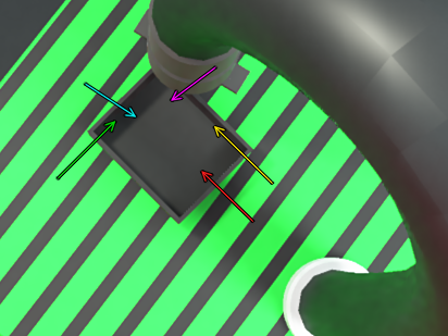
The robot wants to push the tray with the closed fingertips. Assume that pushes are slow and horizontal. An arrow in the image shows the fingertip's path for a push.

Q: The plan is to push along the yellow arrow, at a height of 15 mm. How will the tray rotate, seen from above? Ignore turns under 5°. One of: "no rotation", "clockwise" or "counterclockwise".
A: counterclockwise
